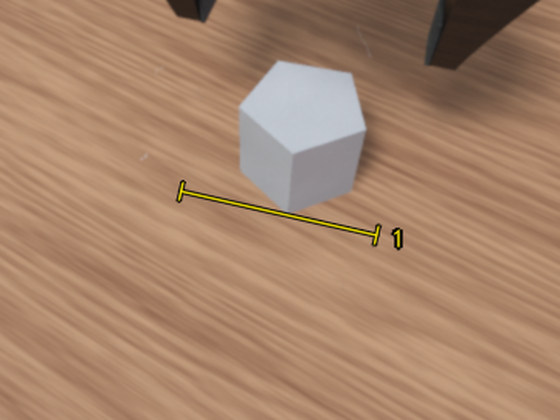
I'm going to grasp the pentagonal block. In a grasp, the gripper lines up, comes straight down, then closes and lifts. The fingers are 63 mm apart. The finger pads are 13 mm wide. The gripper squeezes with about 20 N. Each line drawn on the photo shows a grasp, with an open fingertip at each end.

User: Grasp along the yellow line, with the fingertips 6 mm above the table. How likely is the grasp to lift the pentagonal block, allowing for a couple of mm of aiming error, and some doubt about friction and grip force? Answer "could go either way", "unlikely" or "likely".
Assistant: unlikely
